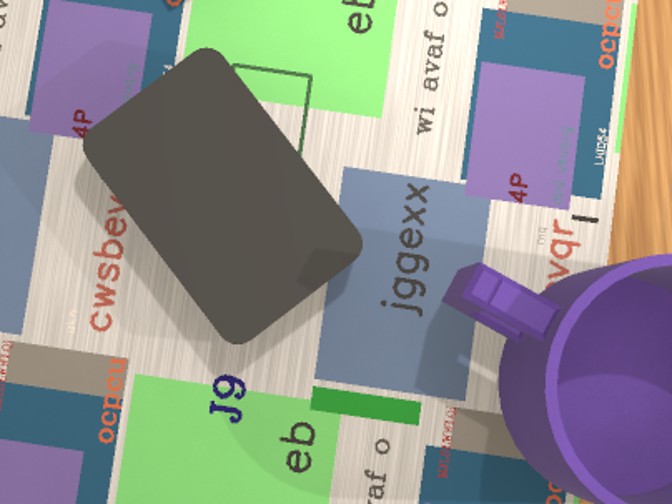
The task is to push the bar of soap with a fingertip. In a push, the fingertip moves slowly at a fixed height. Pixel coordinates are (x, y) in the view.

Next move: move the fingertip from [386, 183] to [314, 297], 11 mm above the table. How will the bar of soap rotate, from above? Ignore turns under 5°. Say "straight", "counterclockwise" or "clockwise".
clockwise
